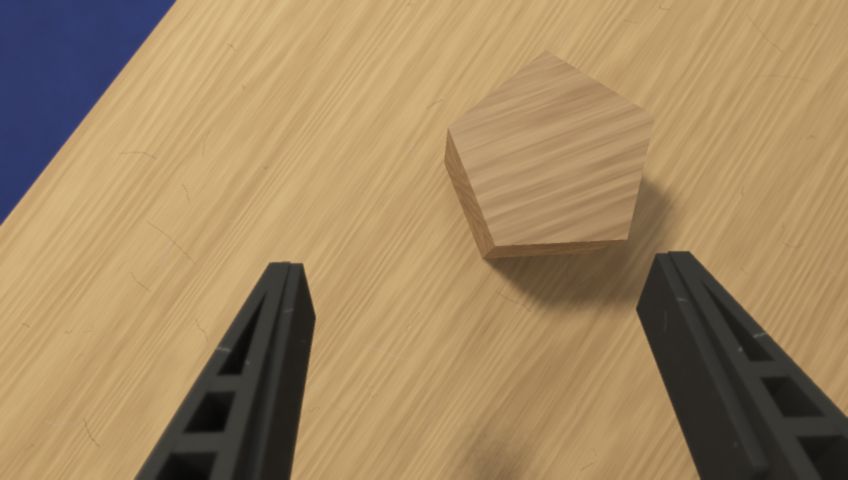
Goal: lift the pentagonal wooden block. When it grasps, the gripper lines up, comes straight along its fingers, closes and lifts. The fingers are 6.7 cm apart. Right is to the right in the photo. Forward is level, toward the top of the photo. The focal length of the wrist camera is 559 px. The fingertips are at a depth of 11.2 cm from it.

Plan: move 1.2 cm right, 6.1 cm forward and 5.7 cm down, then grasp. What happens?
A finger hits the pentagonal wooden block on the way in.

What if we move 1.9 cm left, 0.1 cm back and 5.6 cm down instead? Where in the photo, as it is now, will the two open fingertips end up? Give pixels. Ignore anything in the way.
(286, 300) and (509, 294)

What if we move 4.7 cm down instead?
(344, 295) and (580, 289)

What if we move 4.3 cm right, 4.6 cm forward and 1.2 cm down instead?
(509, 91) and (798, 83)

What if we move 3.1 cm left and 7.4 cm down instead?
(262, 297) and (464, 291)

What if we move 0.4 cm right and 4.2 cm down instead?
(355, 295) and (598, 288)

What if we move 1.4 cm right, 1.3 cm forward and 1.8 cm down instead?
(388, 235) and (673, 227)
